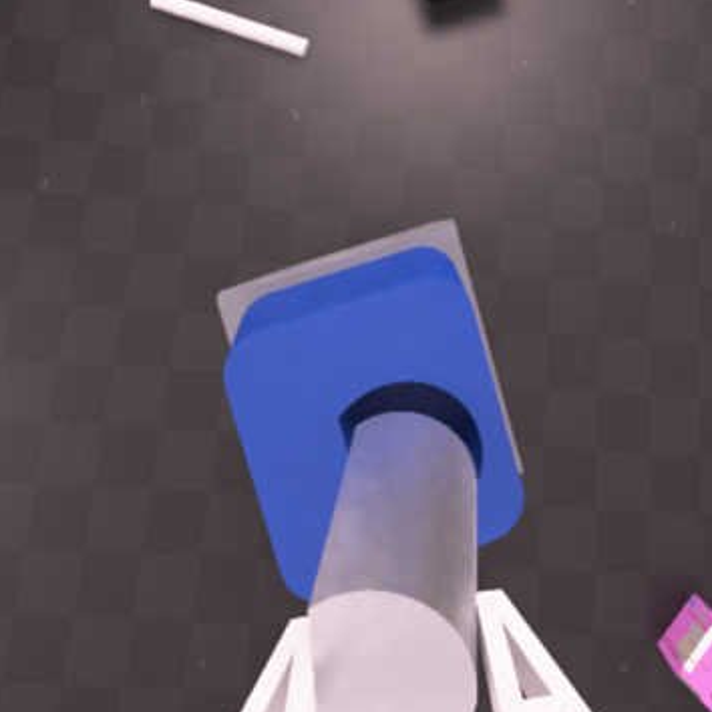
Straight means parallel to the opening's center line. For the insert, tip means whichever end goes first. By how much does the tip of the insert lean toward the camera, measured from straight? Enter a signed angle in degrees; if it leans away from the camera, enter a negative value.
2.4°
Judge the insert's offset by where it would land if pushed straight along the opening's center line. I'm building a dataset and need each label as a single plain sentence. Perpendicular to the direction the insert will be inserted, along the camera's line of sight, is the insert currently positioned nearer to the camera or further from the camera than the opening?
It is positioned further from the camera.
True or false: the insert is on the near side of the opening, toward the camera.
False
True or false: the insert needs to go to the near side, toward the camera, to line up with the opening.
True
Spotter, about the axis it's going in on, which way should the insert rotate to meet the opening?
Counterclockwise
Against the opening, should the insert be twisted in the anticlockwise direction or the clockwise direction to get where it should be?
anticlockwise
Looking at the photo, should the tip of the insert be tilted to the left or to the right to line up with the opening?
To the left.
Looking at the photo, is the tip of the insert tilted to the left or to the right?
To the right.
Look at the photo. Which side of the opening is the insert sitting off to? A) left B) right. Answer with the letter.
A
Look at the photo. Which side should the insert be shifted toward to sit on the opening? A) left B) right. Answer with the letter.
B
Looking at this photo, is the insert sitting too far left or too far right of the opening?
It's sitting too far left.
